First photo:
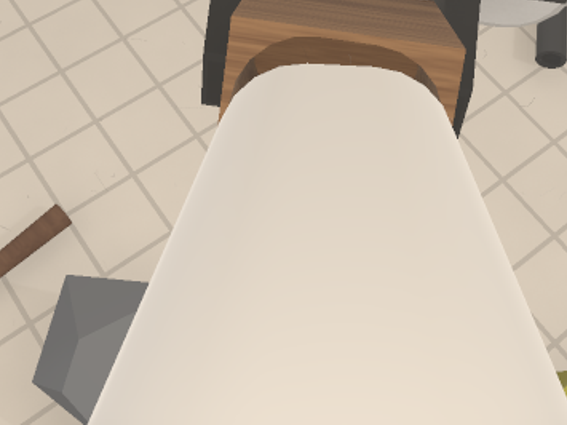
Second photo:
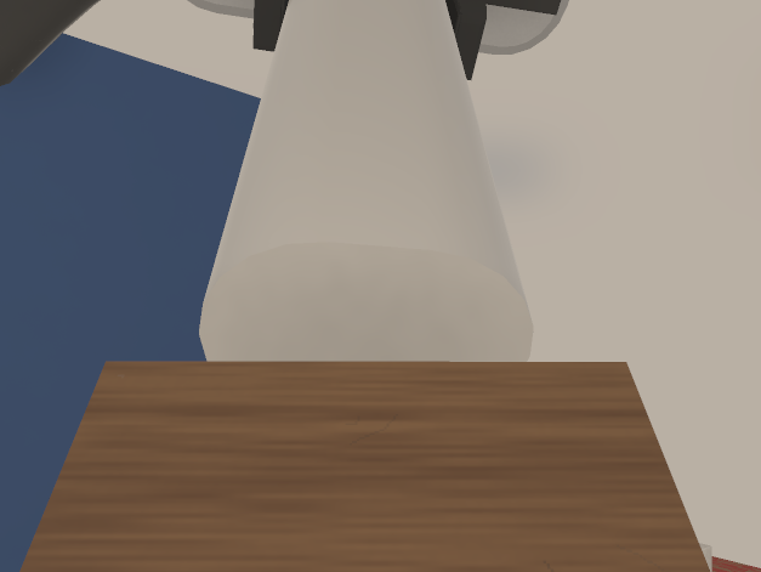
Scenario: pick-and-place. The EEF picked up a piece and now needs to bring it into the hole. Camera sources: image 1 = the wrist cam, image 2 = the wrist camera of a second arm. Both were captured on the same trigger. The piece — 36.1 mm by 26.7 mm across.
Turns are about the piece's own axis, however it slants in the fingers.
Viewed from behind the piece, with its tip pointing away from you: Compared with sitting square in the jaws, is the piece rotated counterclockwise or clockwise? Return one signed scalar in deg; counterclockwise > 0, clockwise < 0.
-2.8

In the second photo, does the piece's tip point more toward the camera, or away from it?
toward

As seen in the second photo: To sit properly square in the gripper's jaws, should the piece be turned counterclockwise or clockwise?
clockwise
